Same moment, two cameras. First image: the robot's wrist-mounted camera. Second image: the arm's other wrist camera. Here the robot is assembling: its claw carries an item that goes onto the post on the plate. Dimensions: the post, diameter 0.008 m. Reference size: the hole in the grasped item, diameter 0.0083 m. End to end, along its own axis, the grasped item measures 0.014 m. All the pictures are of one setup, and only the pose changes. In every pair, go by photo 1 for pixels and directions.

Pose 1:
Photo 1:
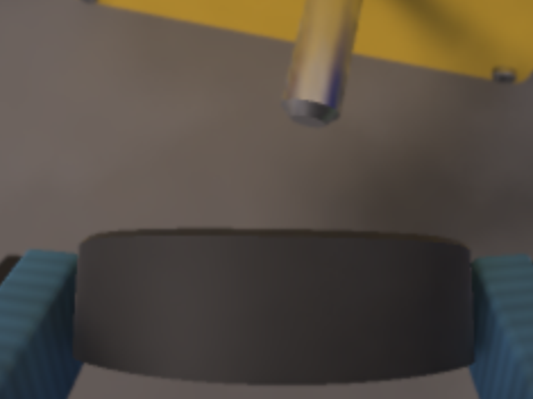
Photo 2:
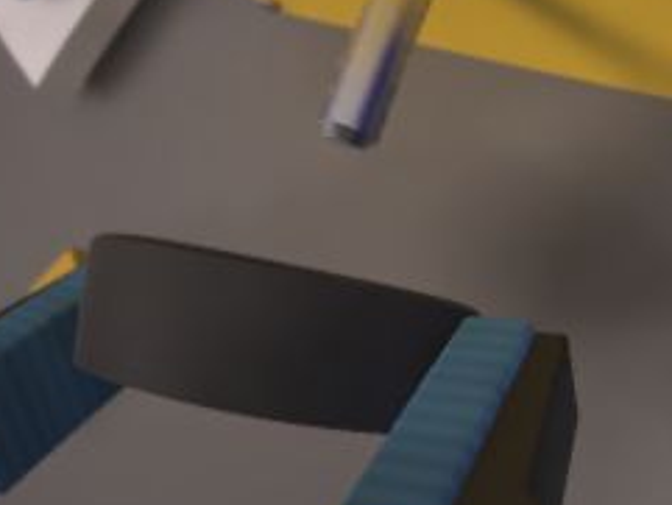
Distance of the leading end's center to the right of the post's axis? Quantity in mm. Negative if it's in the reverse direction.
0

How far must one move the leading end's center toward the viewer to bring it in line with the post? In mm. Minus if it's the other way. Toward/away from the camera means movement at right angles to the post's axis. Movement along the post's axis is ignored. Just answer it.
-1

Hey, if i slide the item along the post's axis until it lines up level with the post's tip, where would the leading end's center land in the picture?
[305, 117]

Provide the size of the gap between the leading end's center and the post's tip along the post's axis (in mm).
18 mm

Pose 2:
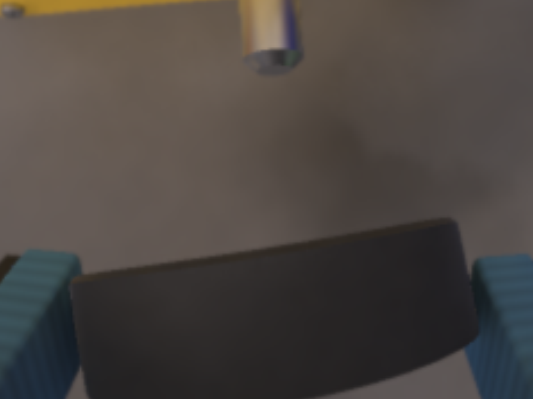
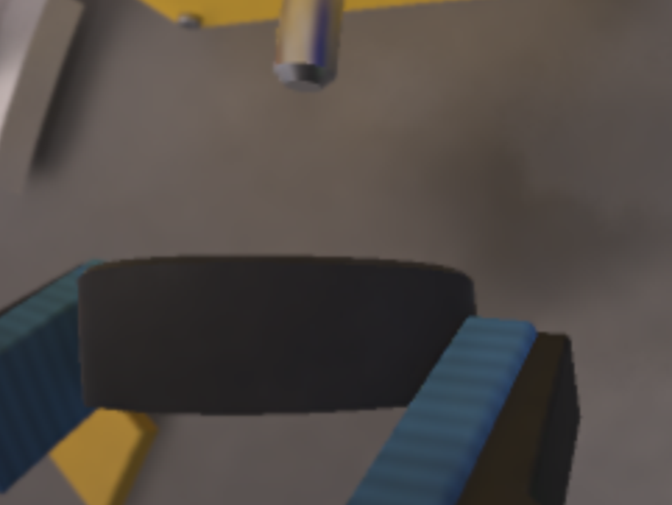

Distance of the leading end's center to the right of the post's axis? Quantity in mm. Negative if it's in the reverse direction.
-3

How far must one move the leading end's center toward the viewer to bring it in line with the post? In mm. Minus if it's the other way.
1

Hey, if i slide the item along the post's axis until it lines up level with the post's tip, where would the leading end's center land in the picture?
[250, 74]

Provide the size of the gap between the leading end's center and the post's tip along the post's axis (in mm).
23 mm

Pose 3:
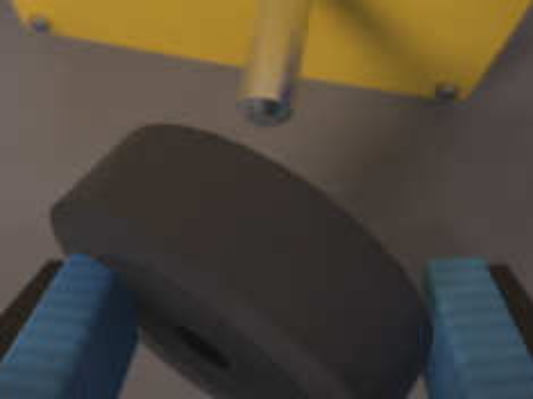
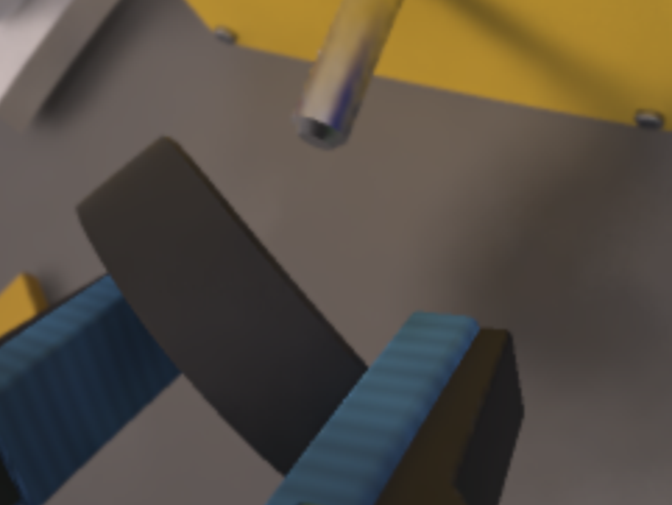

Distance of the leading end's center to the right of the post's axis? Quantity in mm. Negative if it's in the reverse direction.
4

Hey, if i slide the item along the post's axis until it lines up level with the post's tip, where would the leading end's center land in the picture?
[289, 124]

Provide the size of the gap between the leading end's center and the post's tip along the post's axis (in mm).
19 mm

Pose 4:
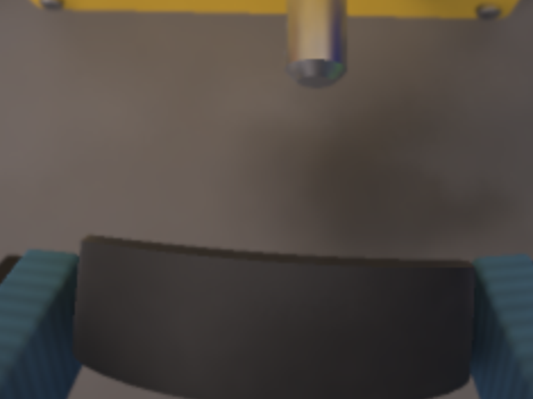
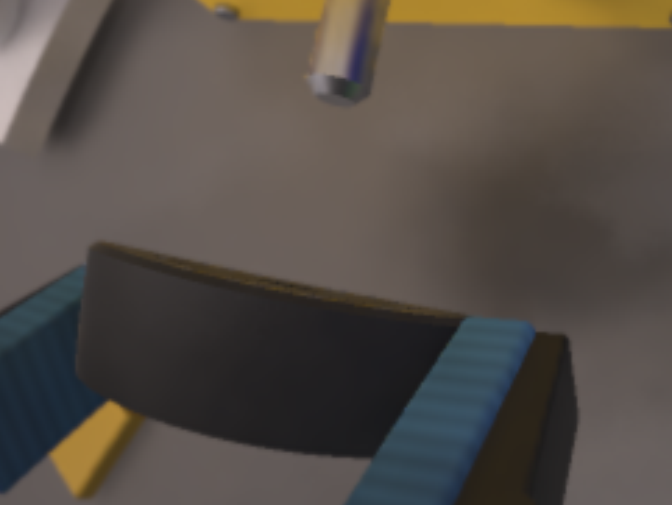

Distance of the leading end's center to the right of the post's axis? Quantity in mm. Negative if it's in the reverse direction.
-4

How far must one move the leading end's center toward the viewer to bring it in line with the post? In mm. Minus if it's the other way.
3

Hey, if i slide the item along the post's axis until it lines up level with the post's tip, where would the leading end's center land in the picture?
[284, 87]

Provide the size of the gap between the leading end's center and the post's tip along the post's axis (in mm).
22 mm
